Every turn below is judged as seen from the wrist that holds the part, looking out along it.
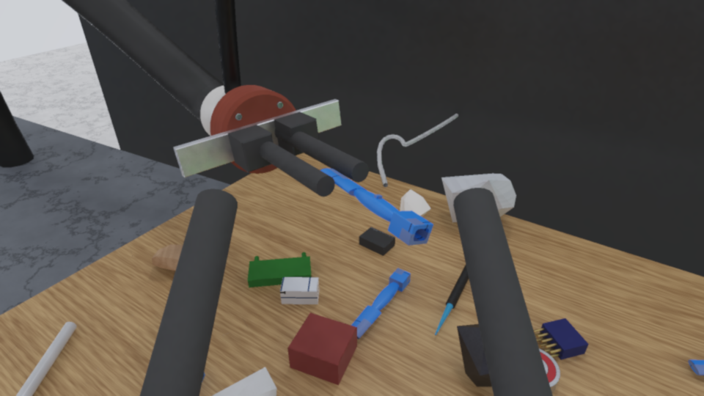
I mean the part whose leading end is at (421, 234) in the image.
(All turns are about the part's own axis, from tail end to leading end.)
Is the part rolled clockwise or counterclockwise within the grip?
Counterclockwise
